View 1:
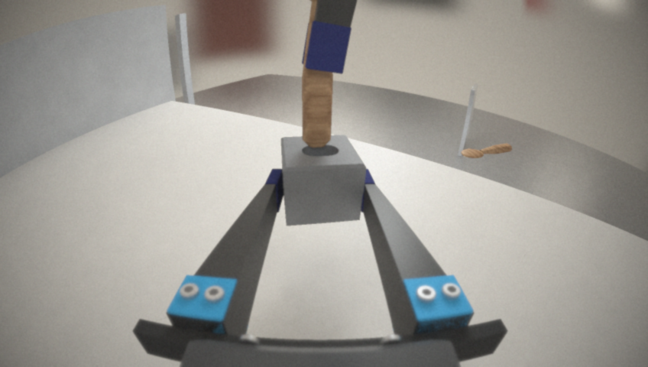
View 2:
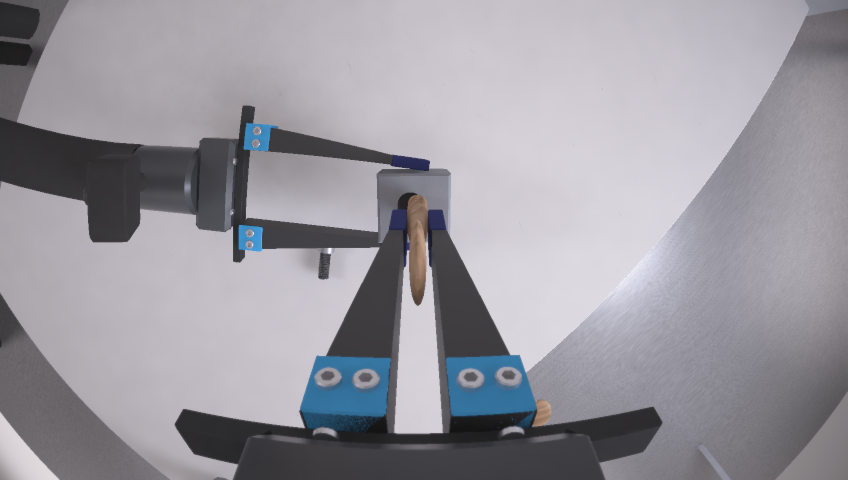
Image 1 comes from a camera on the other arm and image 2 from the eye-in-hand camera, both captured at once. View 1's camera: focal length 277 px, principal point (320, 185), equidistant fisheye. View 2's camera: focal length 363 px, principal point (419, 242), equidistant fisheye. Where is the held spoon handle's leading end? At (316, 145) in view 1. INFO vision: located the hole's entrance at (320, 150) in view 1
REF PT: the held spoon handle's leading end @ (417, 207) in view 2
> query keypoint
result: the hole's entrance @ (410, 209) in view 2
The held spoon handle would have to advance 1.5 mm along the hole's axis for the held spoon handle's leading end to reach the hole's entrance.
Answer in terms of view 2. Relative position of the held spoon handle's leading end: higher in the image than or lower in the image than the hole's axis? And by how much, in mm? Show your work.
Leading end at (417, 207), hole at (410, 209)
Gap along the axis ≈ 1.5 mm
Pushed straight in, it lands at (417, 206)
Its miss has a component of 2.7 px toward the top of the picture
Scale that way ≈ 1.59 px/mm
Offset = 2.7 / 1.59 = 1.7 mm
=> Higher, 1.7 mm
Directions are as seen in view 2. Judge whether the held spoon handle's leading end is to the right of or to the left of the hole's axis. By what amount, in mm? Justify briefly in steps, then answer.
Leading end at (417, 207), hole at (410, 209)
Gap along the axis ≈ 1.5 mm
Pushed straight in, it lands at (417, 206)
Its miss has a component of 7.0 px to the right
Scale that way ≈ 1.62 px/mm
Offset = 7.0 / 1.62 = 4.3 mm
=> Right, 4.3 mm
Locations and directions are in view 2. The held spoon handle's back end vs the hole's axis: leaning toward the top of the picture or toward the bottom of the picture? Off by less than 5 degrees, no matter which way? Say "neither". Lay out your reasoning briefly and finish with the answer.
Leading end at (417, 207)
50 mm back along its center line: (417, 226)
If it were straight, that would be at (417, 226)
The difference has a component of 0.5 px toward the top of the picture
At about 2.03 px/mm, that's 0.5 / 2.03 = 0.2 mm
Its back end leans asin(0.2 / 50) = 0° that way
=> neither
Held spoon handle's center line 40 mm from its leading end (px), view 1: (317, 77)
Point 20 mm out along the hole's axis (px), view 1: (321, 117)
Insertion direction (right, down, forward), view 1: [-0.02, 0.85, 0.52]
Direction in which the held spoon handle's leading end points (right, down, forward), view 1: [-0.02, 0.85, 0.52]
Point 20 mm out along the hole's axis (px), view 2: (409, 216)
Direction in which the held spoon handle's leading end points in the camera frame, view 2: [0.00, -0.27, 0.96]
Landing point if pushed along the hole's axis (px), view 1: (316, 147)
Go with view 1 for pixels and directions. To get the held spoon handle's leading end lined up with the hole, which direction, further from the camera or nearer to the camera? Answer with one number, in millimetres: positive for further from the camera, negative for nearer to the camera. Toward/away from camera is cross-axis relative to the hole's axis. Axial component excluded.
-4.0
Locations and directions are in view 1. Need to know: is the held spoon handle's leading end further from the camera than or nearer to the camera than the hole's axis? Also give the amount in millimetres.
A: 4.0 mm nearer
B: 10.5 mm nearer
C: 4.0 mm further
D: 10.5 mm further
C
